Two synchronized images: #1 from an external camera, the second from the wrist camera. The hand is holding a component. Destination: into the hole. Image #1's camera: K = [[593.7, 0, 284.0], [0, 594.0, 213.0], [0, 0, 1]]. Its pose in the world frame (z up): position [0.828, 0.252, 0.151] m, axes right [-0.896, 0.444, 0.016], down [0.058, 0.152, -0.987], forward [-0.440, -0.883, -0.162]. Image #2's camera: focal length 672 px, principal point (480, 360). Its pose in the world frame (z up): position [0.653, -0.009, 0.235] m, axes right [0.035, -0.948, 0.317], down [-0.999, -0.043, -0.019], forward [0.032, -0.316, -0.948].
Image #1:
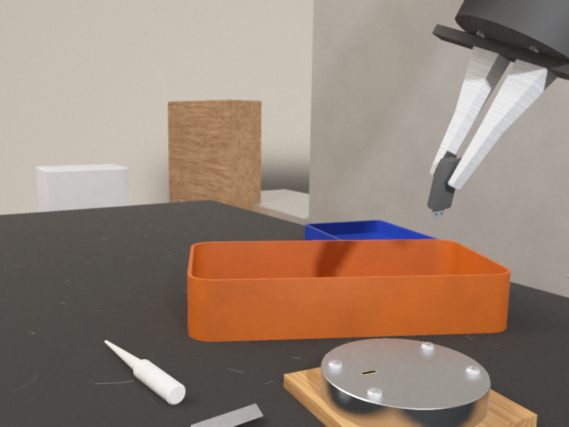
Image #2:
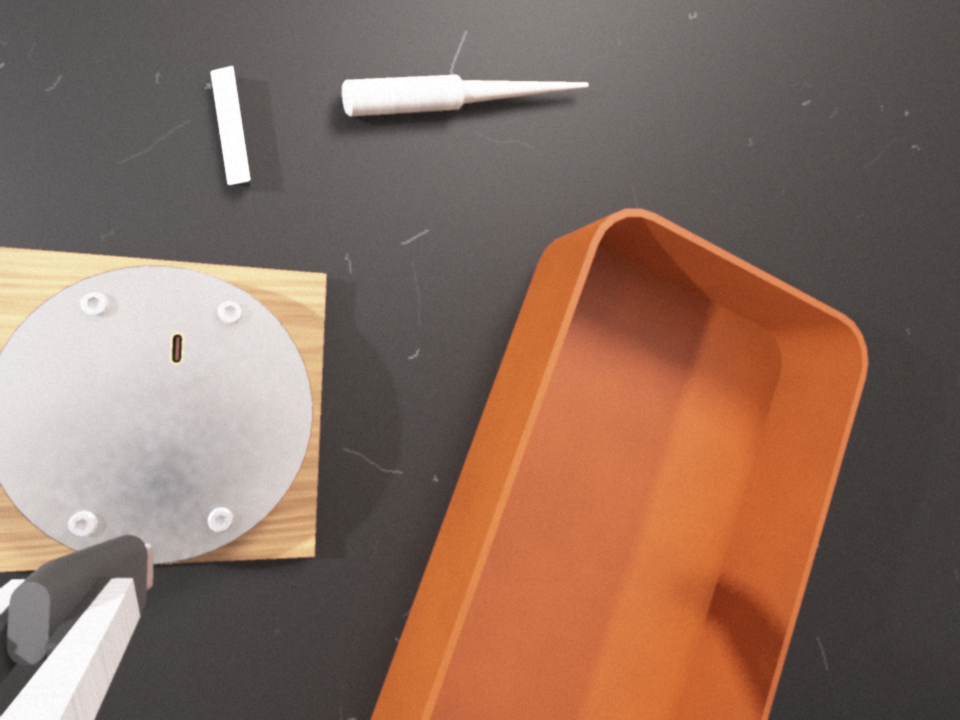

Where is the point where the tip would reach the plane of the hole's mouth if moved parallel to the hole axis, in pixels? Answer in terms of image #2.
(187, 494)
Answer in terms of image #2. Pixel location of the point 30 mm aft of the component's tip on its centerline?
(45, 615)
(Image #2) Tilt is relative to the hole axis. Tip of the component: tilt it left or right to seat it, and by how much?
Left by 17°
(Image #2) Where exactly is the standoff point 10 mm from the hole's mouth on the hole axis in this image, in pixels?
(173, 347)
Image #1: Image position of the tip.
(436, 218)
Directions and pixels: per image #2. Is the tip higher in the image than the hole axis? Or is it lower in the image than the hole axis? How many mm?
lower, 43 mm
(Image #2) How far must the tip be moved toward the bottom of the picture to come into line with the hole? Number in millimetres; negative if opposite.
-43
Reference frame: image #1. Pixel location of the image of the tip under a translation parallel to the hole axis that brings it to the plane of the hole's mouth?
(428, 355)
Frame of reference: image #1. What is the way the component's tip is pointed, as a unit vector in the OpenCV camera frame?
[-0.10, 0.89, 0.44]
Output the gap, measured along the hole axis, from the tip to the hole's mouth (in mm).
77 mm
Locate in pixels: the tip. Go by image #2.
(146, 566)
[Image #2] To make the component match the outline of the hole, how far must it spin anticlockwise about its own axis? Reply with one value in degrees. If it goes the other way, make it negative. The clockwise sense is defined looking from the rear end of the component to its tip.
-2
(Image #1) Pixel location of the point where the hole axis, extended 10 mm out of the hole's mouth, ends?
(369, 354)
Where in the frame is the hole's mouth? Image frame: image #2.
(177, 348)
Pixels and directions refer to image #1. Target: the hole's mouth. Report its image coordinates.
(368, 372)
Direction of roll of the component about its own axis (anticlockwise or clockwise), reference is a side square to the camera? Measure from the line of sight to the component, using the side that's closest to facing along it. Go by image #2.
clockwise
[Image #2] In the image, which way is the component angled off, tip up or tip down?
Tip down
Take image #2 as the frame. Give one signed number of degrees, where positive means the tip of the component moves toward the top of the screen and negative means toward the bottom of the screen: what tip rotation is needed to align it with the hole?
4
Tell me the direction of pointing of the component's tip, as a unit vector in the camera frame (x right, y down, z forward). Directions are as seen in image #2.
[-0.02, 0.08, 1.00]
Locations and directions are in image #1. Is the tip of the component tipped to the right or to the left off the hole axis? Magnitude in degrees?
left, 8°
